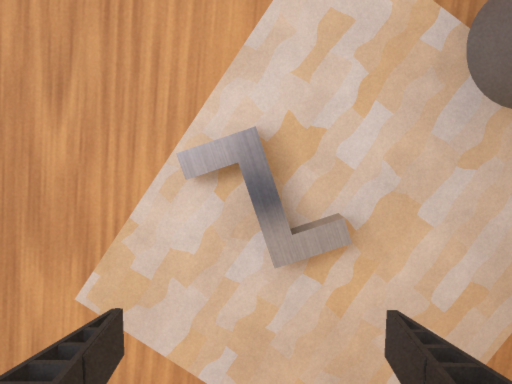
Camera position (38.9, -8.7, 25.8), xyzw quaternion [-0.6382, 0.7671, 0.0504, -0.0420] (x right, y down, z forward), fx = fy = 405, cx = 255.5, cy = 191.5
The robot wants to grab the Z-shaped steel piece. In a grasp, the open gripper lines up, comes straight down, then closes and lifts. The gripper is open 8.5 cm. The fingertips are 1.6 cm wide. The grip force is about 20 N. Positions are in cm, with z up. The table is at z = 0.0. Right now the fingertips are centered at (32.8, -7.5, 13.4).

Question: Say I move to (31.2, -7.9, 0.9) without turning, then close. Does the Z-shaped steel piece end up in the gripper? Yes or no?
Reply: No
